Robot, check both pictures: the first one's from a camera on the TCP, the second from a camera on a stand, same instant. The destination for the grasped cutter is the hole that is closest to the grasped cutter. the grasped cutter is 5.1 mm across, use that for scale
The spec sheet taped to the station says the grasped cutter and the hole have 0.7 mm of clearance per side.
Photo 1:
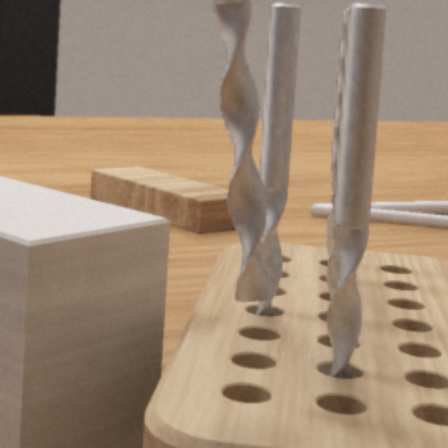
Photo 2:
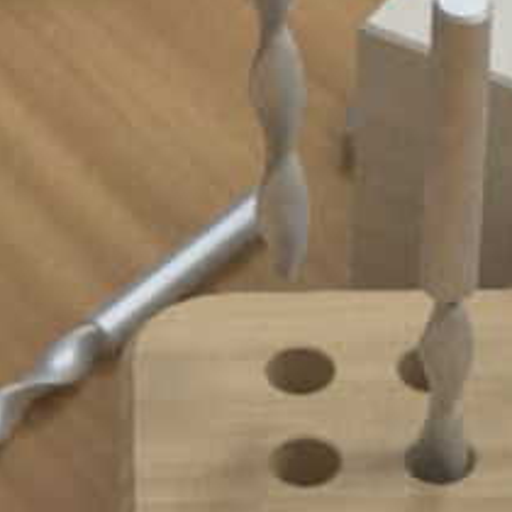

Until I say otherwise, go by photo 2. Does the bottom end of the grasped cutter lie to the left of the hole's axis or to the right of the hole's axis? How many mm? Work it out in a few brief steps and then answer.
Lower end at (285, 265), hole at (299, 369)
Gap along the axis ≈ 13.0 mm
Pushed straight in, it lands at (283, 371)
Its miss has a component of 15.6 px to the left
Scale that way ≈ 10.7 px/mm
Offset = 15.6 / 10.7 = 1.5 mm
So: Left, 1.5 mm
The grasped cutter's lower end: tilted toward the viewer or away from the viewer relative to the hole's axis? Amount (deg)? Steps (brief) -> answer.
If it were straight, the grasped cutter would be seen about 49° from end-on
It's seen about 57° from end-on
Its tail end leans 57 - 49 = 8° away from the viewer, so its lower end points toward the viewer
So: Toward, 8°
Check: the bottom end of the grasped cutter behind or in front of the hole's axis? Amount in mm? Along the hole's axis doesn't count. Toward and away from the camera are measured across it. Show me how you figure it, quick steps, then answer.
Photo 2: lower end at (285, 265), hole at (299, 369)
Photo 1: lower end at (254, 298), hole at (246, 392)
Let g be the gap along the axis, d the offset away from photo 2's camera, and s the offset to the right in photo 2
s ≈ -1.5 mm
In photo 2 it looks 9.4 mm out along the axis: 0.74 g + 0.67 d = 9.4
In photo 1 it looks 0.2 mm across the axis (right is positive): -0.99 d + 0.1 s = 0.2
Solving: g = 13.0 mm, d = -0.4 mm
So: In front, 0.4 mm
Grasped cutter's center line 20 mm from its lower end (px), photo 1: (242, 145)
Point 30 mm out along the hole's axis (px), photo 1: (262, 166)
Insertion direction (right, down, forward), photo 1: [-0.06, 0.99, 0.09]
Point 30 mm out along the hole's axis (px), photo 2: (303, 117)
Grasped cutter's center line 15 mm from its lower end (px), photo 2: (277, 123)
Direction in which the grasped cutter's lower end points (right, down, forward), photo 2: [0.00, 0.79, 0.61]
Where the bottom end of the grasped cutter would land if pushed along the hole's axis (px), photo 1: (248, 397)
